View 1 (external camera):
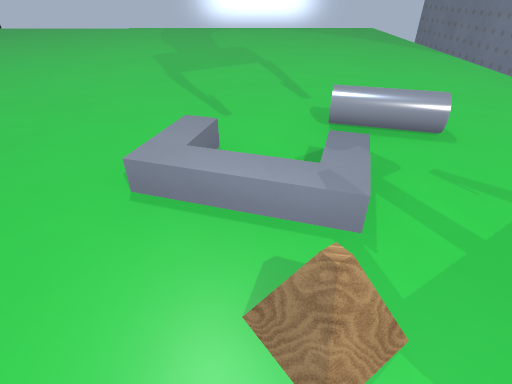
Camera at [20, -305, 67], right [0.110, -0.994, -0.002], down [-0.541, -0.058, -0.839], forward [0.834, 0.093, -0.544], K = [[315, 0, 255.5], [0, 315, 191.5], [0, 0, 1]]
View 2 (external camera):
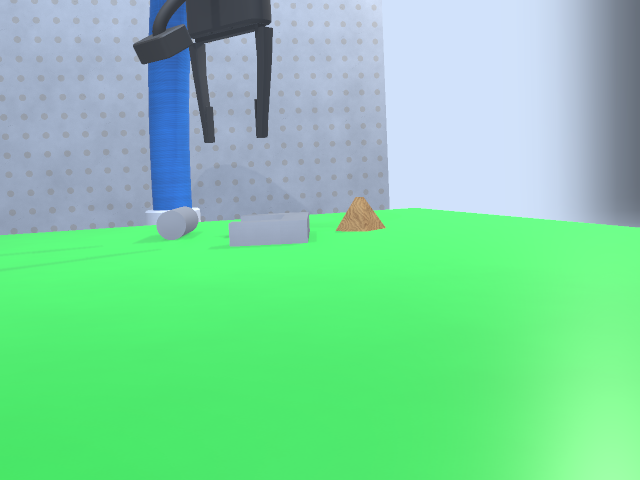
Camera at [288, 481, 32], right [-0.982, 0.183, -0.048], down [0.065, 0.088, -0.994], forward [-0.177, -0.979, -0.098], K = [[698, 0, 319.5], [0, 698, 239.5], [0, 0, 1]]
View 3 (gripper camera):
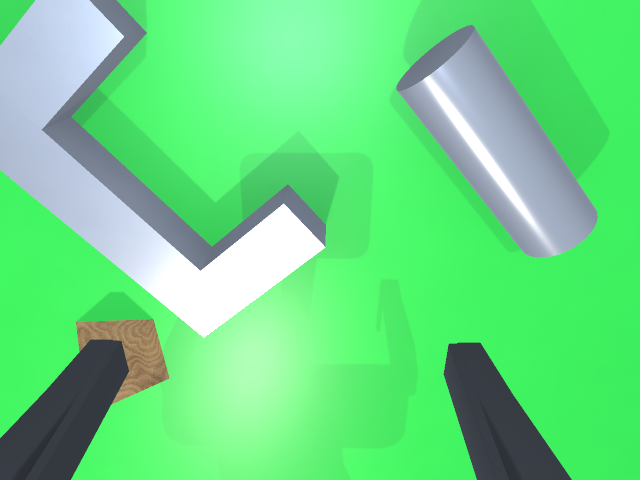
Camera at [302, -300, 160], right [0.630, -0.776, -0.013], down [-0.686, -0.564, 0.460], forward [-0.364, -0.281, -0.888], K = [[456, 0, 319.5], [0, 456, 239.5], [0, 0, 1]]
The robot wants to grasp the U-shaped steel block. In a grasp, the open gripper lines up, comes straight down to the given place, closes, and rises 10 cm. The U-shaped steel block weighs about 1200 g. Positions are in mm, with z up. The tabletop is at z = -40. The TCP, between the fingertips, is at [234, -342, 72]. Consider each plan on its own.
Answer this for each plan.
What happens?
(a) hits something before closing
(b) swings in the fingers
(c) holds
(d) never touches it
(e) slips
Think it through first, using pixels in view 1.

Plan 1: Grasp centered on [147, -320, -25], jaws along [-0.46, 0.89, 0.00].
Open fingertips: [235, 229] and [380, 194]
Their height above the table: 15 mm
Way in: clear.
The fingers overlap it by 9 mm from their tips.
They meet a corner or a slope.
That's too steep for friction to hold.
Answer: e

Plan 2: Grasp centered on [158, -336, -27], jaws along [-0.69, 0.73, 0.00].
Open fingertips: [285, 234] and [389, 179]
Their height above the table: 13 mm
Way in: clear.
The fingers overlap it by 11 mm from their tips.
They meet a corner or a slope.
That's too steep for friction to hold.
Answer: e

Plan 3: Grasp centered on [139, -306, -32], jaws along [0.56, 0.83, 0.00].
Open fingertips: [225, 199] and [364, 270]
Their height above the table: 8 mm
Way in: a finger hits the U-shaped steel block at [226, 174].
Answer: a

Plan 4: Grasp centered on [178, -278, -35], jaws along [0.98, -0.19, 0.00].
Open fingertips: [213, 229] and [260, 159]
Their height above the table: 5 mm
Way in: clear.
The fingers overlap it by 18 mm from their tips.
Width at the pads: 27 mm
Once gripped, the pads press on it head-on.
Weight: about 1200 g
Center of mass: [251, 168], 17 mm horizontally from the middle of where it's gripped
The pads can hold that.
Answer: c

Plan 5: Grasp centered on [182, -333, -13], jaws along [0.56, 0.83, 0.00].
Open fingertips: [280, 138] and [412, 181]
Their height above the table: 27 mm
Way in: clear.
Between the pads: nothing. They close 4 mm short of it.
Answer: d

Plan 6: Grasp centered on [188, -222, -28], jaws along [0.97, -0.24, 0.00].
Open fingertips: [109, 200] and [188, 141]
Their height above the table: 12 mm
Way in: a finger hits the U-shaped steel block at [181, 126].
Answer: a
